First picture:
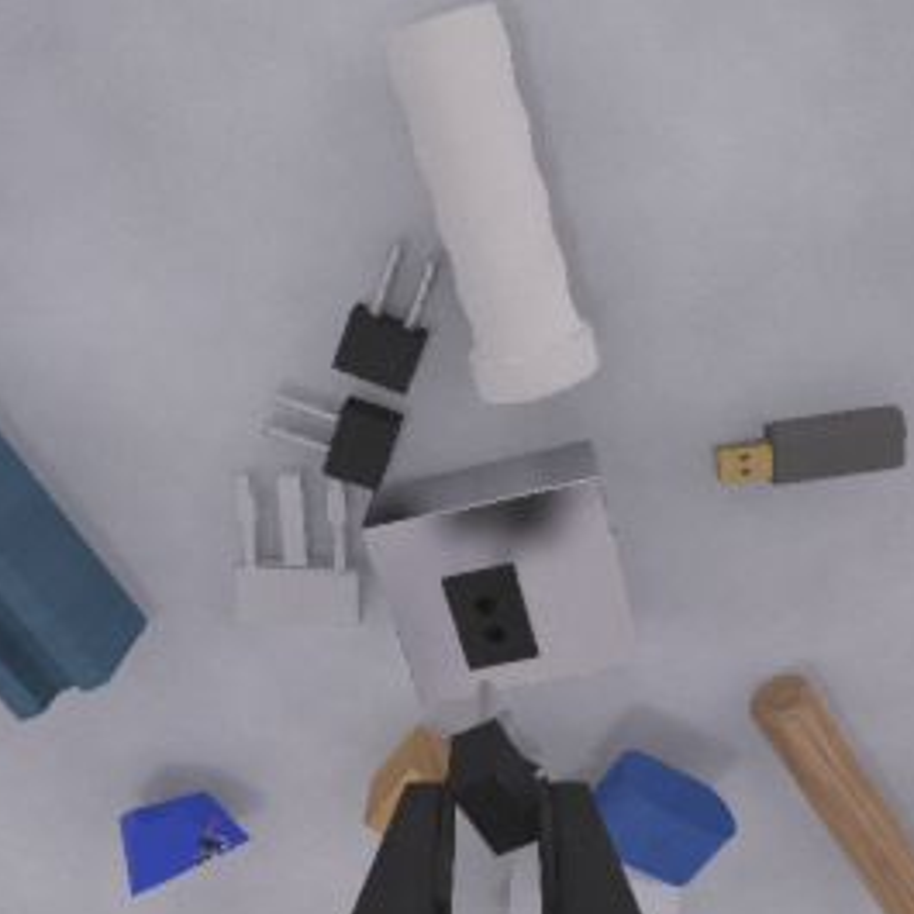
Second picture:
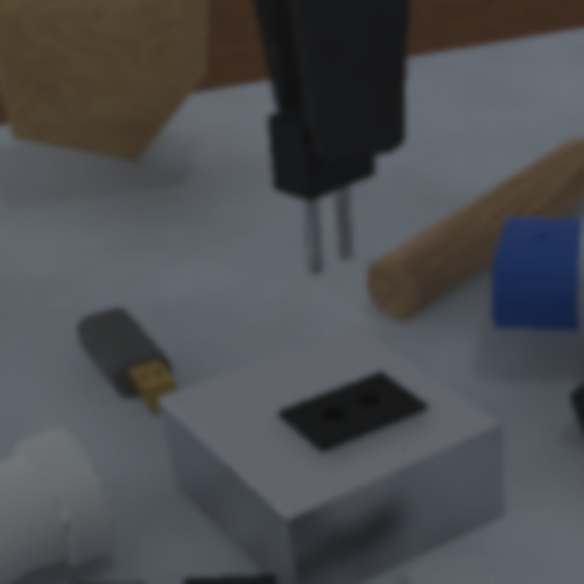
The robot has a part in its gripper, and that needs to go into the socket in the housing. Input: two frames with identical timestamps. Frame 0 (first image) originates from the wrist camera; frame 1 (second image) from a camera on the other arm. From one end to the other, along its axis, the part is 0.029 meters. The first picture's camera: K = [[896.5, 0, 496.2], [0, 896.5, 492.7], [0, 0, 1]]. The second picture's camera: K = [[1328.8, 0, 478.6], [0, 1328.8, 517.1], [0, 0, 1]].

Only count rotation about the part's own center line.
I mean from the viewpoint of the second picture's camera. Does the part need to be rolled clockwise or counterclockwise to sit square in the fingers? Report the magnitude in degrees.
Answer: Clockwise, 28.3°
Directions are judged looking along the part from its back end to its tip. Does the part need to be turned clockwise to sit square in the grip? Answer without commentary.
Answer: Yes
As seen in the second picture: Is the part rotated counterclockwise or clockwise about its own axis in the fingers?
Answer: Counterclockwise
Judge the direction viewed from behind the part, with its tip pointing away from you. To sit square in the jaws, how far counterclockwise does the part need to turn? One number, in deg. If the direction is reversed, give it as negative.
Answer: -28.3
